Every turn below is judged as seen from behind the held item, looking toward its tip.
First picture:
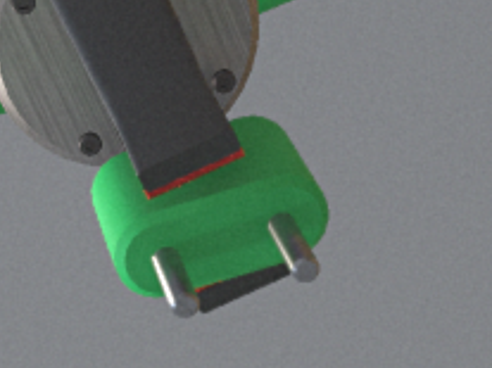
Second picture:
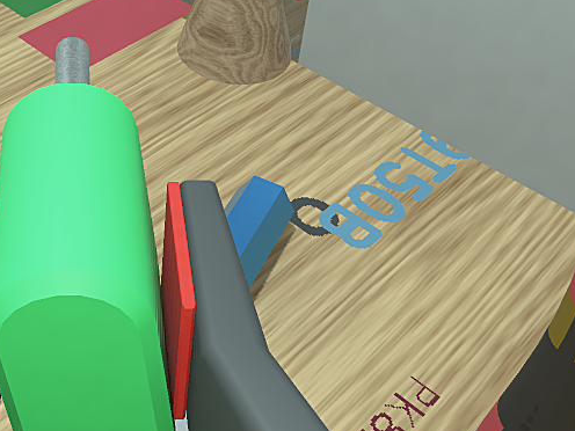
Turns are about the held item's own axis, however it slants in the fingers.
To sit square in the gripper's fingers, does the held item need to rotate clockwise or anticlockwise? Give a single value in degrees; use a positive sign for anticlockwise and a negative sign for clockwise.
-8.8
